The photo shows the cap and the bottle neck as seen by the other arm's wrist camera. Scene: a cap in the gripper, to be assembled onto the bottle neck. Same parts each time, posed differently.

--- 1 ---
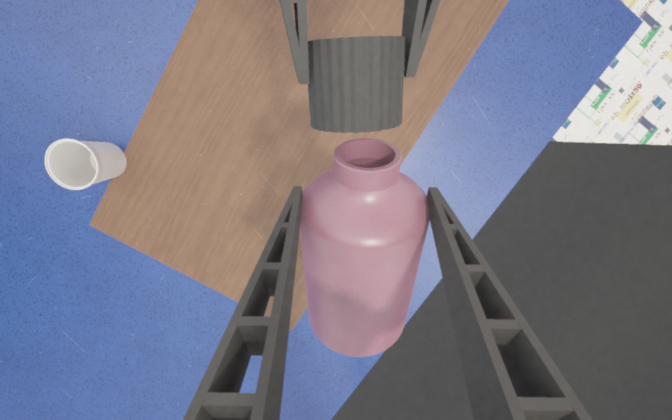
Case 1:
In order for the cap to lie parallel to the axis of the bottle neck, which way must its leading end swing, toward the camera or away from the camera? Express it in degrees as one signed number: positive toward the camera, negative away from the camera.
-15
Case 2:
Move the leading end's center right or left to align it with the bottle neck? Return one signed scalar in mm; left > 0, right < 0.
-5.3
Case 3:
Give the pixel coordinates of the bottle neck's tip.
[367, 153]
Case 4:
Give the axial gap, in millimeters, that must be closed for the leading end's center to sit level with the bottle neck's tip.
11.9 mm

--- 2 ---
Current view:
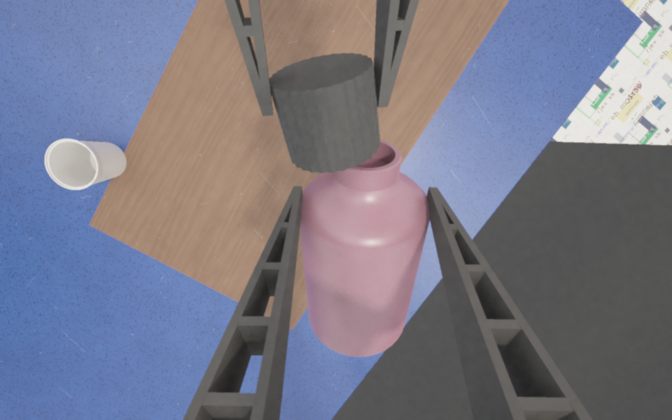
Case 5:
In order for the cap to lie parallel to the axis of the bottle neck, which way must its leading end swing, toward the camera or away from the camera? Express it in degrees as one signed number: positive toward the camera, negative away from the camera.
1
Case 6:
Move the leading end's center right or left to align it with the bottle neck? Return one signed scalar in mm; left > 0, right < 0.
-13.2
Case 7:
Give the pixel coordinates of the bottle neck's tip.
[367, 153]
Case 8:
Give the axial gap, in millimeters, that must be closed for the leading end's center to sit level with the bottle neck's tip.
5.2 mm

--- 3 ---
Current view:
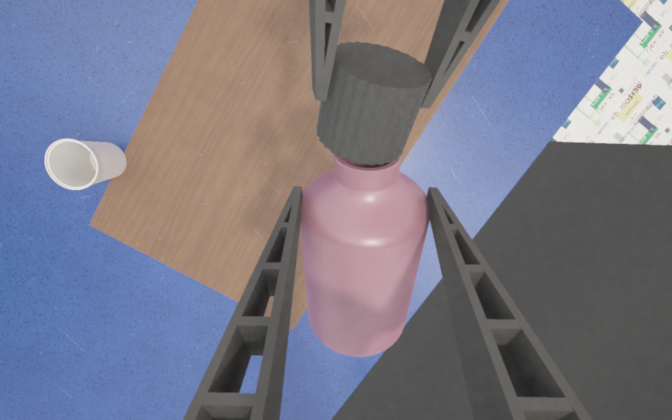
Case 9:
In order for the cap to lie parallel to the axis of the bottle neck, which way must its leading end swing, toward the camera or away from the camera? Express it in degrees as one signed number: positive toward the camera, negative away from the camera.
5
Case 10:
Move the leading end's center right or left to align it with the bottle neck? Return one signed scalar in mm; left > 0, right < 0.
-3.2
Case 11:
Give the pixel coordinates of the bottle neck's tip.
[367, 153]
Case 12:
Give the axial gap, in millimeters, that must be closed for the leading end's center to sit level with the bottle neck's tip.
7.0 mm

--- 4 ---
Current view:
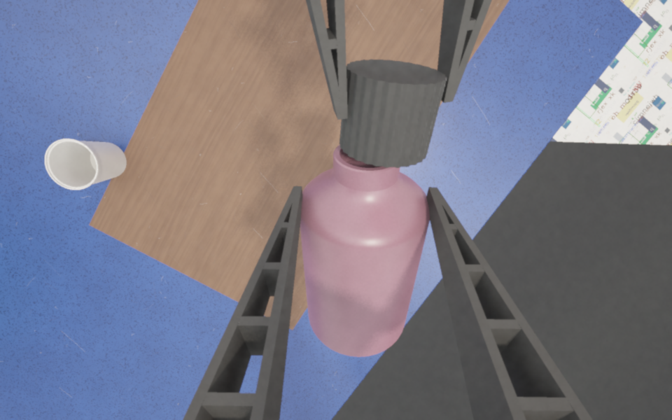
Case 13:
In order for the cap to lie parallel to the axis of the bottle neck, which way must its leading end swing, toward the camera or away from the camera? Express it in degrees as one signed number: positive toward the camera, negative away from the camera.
-4
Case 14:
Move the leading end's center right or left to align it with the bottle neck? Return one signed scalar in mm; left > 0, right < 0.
6.1
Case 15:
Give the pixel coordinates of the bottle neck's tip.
[367, 153]
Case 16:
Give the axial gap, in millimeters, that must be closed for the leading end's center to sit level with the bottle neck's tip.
2.7 mm

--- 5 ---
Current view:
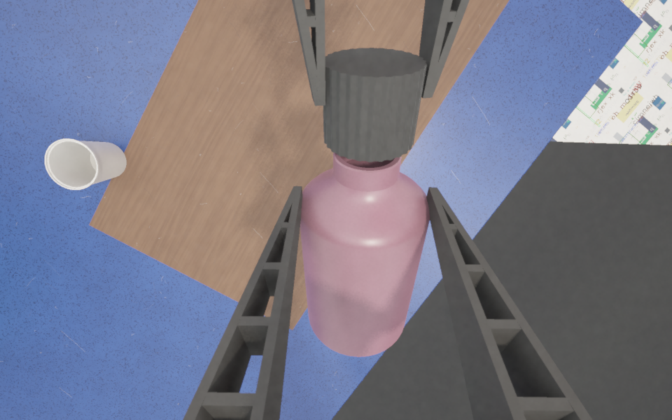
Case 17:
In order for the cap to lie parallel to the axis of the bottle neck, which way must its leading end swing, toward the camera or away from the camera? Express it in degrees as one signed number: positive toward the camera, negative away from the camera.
0
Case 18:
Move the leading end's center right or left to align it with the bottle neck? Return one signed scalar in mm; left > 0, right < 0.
0.0
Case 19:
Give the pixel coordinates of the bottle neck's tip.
[367, 153]
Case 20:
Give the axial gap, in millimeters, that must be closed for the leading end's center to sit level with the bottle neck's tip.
6.5 mm

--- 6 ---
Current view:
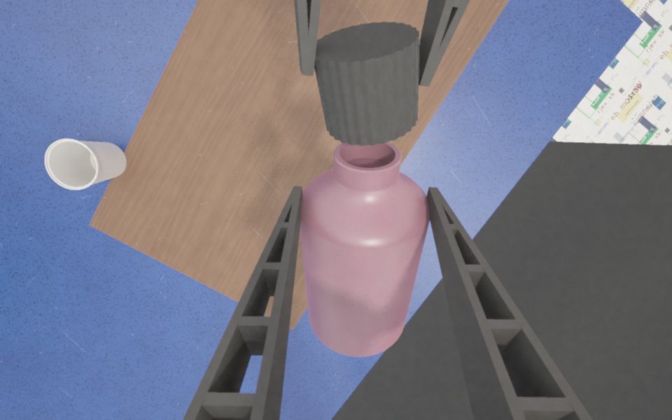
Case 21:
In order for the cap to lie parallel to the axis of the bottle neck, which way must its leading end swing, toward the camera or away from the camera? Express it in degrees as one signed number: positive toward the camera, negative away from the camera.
6
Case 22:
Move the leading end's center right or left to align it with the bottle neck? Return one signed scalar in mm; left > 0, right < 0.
0.6
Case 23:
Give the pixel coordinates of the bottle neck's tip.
[367, 153]
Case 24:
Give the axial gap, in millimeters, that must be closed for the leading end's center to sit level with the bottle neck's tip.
13.5 mm

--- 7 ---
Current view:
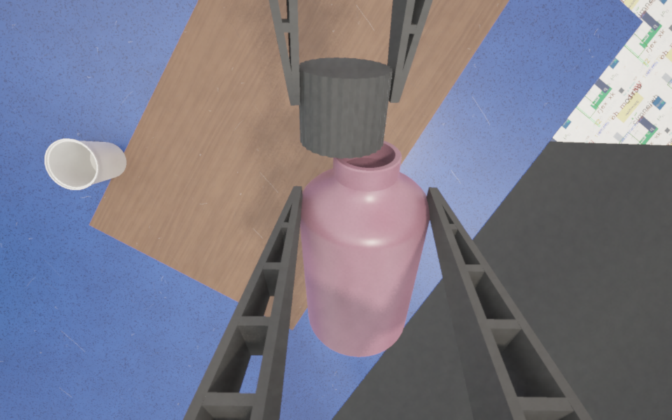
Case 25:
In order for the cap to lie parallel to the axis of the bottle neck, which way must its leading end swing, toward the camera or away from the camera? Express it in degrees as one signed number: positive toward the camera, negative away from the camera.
-4
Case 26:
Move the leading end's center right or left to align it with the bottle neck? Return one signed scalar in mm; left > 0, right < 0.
-11.0
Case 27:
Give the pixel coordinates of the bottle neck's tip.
[367, 153]
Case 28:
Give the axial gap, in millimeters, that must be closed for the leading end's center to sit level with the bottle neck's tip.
1.5 mm

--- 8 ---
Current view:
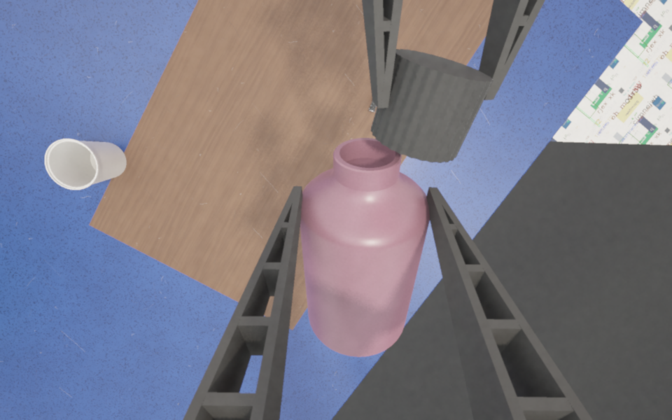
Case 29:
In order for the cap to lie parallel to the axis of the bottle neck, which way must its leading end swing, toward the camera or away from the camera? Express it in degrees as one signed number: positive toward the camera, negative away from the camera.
-6
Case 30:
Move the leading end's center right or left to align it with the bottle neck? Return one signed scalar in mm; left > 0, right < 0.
17.9
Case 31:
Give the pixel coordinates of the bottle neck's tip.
[367, 153]
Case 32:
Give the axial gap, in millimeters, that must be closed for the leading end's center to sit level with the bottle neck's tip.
5.5 mm
